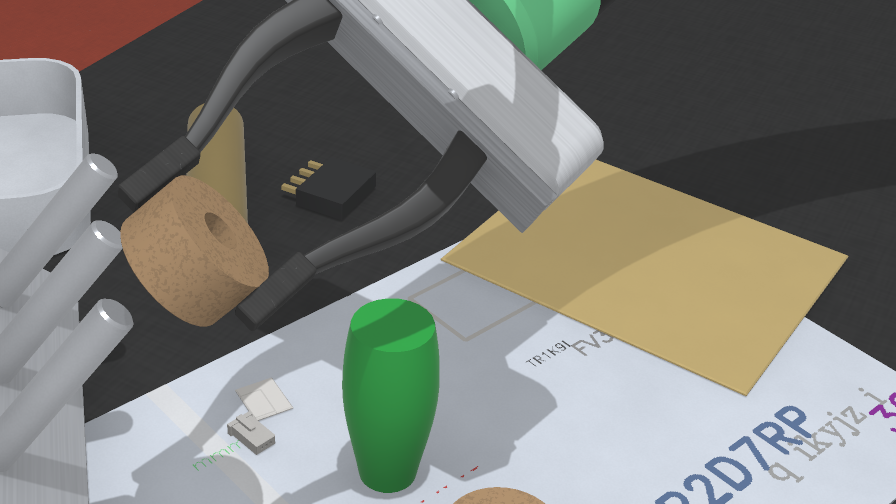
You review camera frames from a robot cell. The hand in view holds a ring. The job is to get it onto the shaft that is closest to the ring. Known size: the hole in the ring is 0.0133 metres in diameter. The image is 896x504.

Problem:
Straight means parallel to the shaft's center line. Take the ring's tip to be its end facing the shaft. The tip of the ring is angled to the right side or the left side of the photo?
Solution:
It is angled to the left side.
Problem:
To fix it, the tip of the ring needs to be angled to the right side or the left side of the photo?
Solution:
It needs to be angled to the right side.
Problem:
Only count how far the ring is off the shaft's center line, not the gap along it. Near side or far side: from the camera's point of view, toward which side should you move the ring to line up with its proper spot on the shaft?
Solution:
Far side
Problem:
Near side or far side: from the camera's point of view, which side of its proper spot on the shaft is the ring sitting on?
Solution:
Near side
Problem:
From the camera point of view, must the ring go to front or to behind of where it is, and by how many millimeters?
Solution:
To behind, 1.1 mm
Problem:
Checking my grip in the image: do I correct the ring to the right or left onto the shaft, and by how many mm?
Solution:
Left, 4.2 mm
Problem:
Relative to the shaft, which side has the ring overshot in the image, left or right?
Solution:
Right
